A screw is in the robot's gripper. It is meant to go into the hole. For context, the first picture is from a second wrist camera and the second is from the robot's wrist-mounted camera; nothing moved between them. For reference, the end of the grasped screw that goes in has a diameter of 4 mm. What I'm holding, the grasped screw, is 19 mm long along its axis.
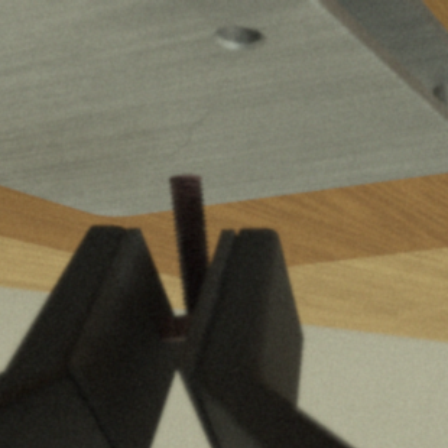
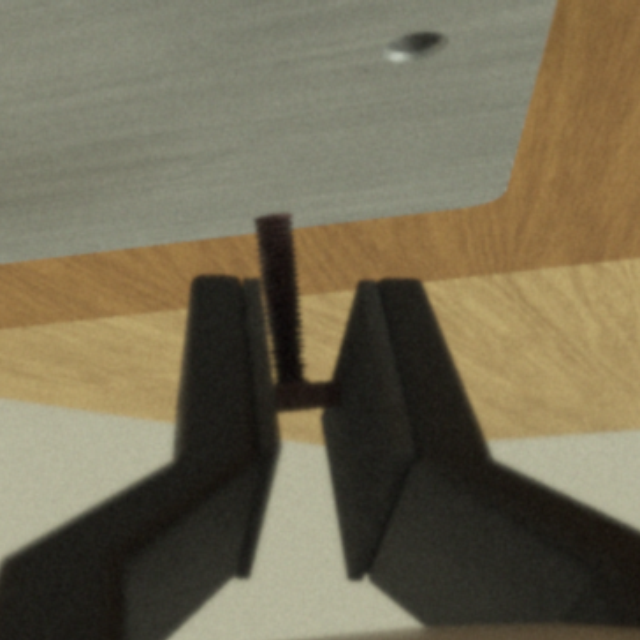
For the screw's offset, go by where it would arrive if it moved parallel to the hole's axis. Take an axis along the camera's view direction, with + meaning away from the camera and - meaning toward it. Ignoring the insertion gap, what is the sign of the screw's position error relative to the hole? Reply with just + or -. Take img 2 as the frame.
+

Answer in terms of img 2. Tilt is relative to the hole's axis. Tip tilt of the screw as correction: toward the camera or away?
As correction, the tip should be tilted 7° away from the camera.

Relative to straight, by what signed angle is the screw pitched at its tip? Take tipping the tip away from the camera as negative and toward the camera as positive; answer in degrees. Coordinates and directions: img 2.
+7°

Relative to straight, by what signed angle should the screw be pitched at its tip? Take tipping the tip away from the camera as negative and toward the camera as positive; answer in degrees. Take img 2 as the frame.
-7°

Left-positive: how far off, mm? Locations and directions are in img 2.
13.8 mm

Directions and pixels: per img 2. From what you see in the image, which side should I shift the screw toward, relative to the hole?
The right

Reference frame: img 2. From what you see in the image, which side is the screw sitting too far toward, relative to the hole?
The left

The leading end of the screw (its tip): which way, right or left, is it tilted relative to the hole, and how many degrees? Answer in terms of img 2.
Left, 2°

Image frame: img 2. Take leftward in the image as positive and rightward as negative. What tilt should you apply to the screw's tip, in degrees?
-2°

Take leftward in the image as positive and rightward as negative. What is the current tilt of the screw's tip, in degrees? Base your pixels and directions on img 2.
2°
